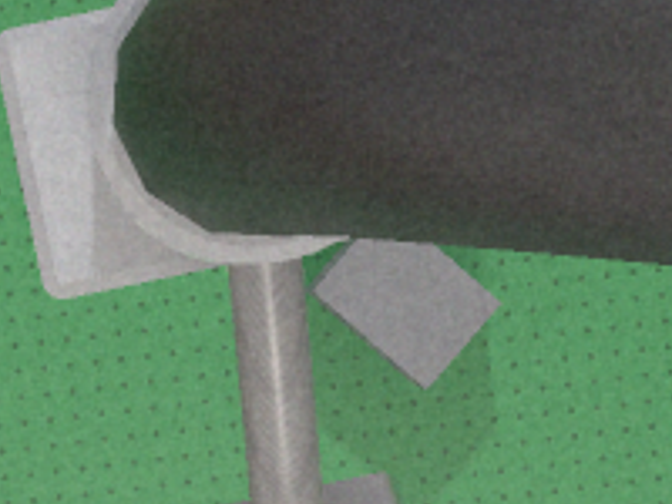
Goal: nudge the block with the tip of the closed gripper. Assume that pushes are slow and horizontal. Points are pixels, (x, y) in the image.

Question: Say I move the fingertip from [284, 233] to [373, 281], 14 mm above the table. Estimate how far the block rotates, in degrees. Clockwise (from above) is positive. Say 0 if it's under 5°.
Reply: 0
